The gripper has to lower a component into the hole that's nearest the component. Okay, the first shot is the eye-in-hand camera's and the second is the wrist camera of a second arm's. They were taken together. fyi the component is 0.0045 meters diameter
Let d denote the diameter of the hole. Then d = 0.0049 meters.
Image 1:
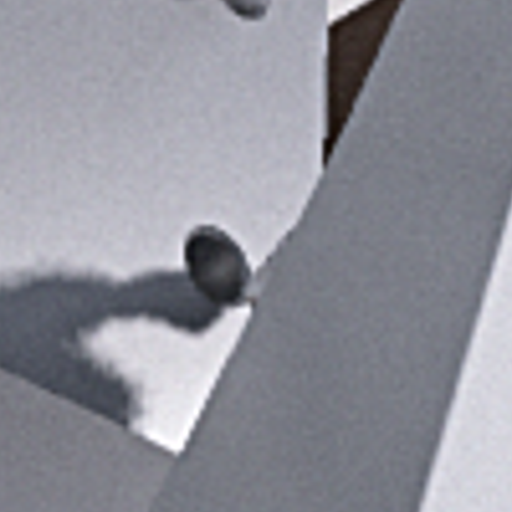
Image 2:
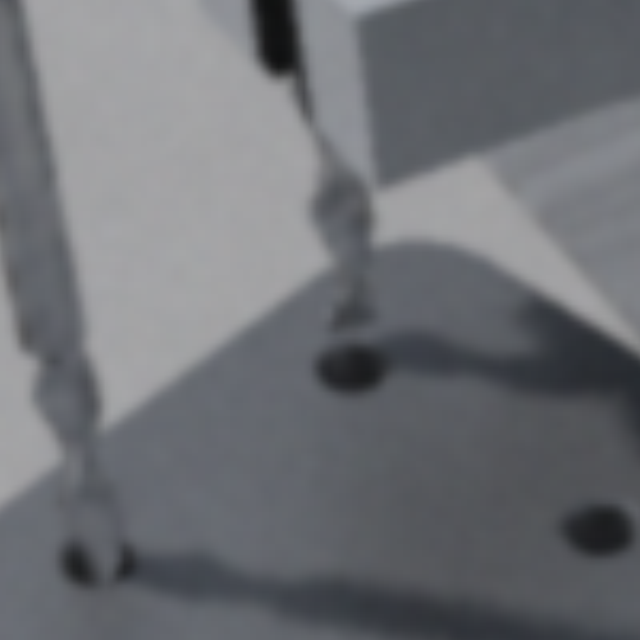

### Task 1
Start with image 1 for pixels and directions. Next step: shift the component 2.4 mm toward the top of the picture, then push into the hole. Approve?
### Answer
Yes. It's already straight, so go ahead.
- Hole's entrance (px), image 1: (218, 266)
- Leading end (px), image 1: (262, 286)
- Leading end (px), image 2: (354, 318)
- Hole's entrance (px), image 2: (354, 365)
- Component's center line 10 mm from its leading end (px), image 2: (340, 215)
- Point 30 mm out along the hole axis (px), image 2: (310, 44)
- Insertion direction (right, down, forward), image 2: [0.01, 0.71, 0.71]
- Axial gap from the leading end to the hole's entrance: 2.3 mm
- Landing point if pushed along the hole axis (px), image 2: (357, 341)
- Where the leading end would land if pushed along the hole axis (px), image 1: (235, 301)
